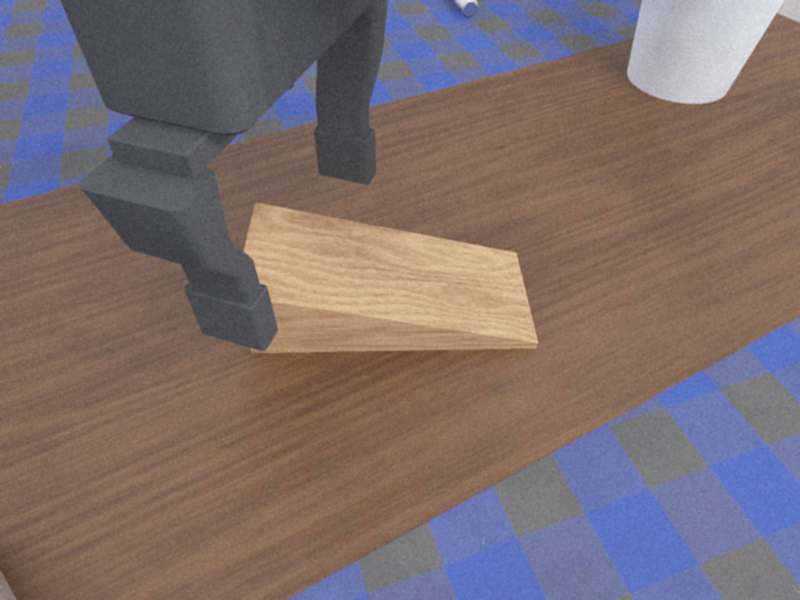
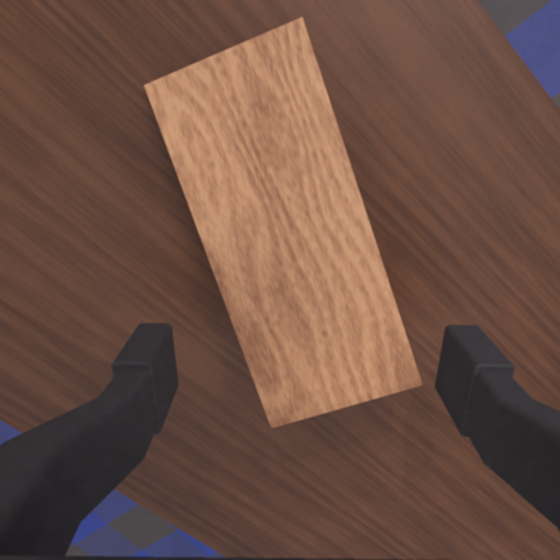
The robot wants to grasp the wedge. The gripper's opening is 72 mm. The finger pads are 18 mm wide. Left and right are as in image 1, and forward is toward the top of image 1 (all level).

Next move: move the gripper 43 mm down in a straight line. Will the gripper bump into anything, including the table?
Yes
